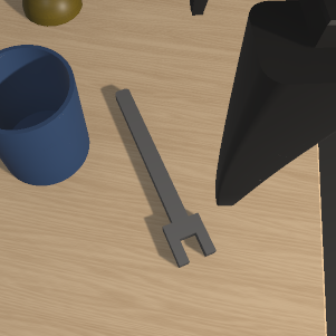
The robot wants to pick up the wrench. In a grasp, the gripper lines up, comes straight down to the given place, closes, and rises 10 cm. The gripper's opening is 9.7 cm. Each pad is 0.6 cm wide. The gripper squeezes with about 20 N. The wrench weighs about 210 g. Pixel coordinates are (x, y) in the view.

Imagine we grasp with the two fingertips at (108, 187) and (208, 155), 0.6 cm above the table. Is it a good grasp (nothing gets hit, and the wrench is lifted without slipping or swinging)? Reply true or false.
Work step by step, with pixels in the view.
Way in: clear.
The fingers overlap it by 0.3 cm from their tips.
Width at the pads: 1.4 cm
Once gripped, the pads press on it head-on.
Weight: about 210 g
Center of mass: (158, 173), 0.2 cm horizontally from the middle of where it's gripped
The pads can hold that.
Answer: true
